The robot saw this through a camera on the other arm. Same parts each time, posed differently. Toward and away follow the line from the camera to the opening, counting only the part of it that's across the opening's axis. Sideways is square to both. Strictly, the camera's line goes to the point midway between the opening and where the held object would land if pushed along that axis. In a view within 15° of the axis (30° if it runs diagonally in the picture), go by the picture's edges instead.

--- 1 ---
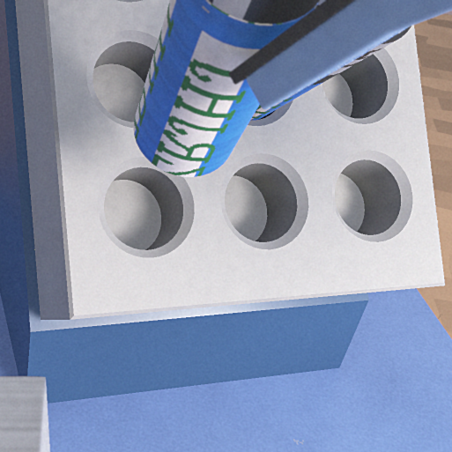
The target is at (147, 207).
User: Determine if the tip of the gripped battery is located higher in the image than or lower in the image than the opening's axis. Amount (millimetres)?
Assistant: higher, 7.2 mm
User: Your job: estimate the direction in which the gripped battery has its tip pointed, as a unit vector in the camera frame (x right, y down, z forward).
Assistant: [-0.12, 0.36, 0.92]
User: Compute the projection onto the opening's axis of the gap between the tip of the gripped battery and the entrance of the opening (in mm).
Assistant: 27.2 mm

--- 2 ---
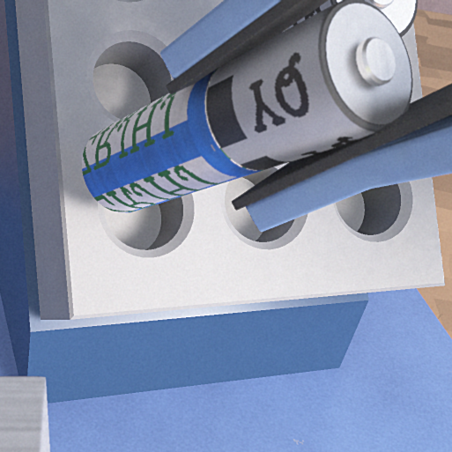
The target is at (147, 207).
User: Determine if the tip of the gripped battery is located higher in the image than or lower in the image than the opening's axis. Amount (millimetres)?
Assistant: higher, 7.8 mm
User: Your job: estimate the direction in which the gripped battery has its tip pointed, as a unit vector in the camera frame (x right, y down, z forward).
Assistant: [-0.50, 0.12, 0.86]
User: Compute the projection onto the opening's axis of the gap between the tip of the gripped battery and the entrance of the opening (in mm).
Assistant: 8.3 mm

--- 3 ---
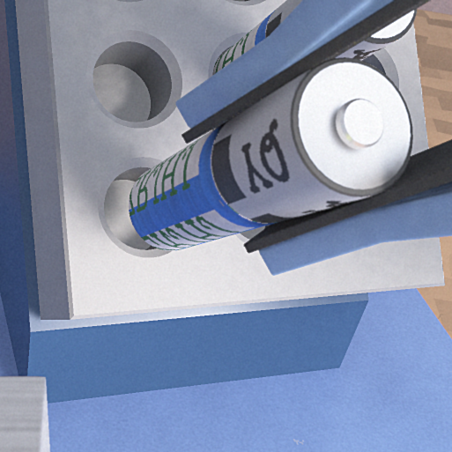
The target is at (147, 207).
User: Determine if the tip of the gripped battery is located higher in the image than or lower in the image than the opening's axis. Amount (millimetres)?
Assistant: lower, 1.7 mm
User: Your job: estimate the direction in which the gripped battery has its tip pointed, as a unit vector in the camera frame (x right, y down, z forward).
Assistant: [-0.28, 0.10, 0.95]
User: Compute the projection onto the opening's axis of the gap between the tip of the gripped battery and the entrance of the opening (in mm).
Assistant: 8.1 mm

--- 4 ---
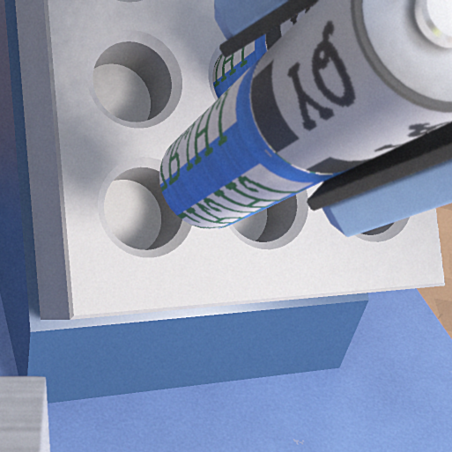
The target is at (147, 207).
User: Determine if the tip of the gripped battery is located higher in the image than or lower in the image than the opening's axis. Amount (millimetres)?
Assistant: lower, 0.2 mm
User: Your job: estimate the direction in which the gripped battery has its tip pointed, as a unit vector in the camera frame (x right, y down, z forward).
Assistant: [-0.20, 0.14, 0.97]
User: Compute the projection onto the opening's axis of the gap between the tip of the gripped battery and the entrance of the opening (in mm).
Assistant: 26.9 mm

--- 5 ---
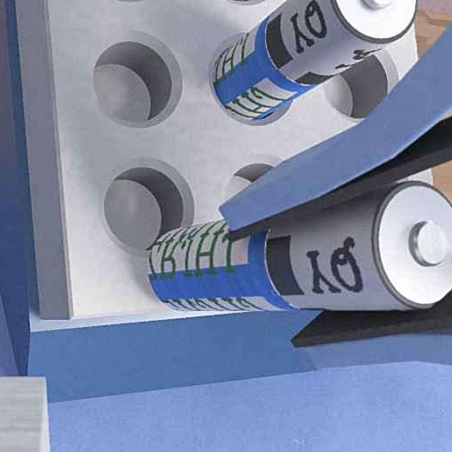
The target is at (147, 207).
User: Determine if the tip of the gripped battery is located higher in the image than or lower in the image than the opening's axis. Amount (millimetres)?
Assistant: lower, 12.3 mm
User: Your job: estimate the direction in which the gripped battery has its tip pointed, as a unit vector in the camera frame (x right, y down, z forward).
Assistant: [-0.42, 0.08, 0.90]
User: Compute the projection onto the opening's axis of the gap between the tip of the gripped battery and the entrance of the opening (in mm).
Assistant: 3.4 mm

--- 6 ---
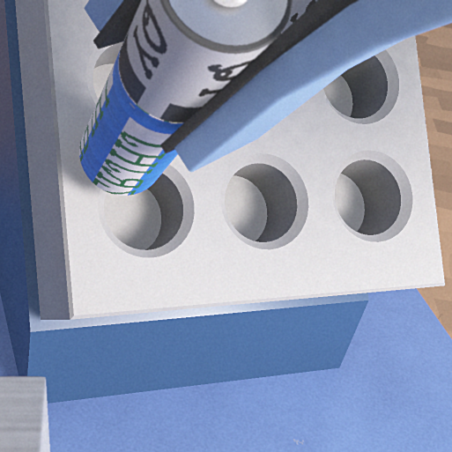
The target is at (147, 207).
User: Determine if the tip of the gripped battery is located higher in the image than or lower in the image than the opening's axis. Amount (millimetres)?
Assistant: higher, 9.9 mm
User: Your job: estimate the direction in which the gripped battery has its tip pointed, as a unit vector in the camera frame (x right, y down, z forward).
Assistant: [-0.18, 0.20, 0.96]
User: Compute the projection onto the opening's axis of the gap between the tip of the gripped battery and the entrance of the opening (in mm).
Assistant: 6.6 mm

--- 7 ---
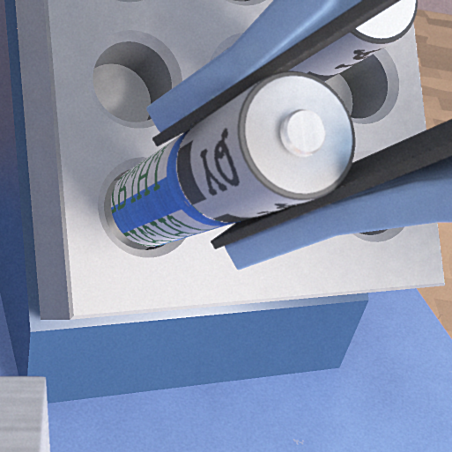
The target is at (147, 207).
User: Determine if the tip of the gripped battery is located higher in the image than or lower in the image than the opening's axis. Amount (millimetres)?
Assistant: 0.0 mm
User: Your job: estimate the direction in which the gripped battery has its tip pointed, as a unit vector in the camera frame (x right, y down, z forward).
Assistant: [-0.26, 0.09, 0.96]
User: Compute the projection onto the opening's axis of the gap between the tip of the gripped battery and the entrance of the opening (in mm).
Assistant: 1.3 mm

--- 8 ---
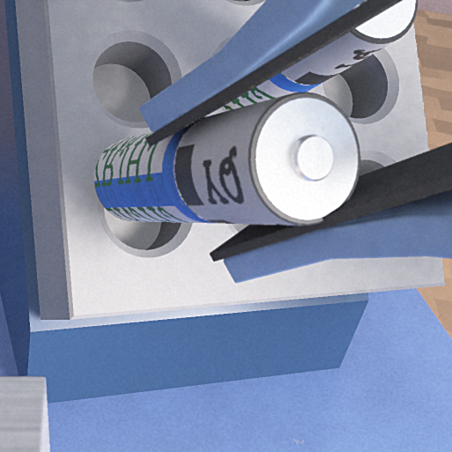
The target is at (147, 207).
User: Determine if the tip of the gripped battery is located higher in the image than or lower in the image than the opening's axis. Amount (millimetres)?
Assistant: higher, 5.4 mm
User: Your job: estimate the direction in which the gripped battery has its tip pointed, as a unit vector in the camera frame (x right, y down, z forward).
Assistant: [-0.34, -0.05, 0.94]
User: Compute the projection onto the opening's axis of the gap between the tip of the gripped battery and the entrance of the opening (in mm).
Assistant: 2.5 mm
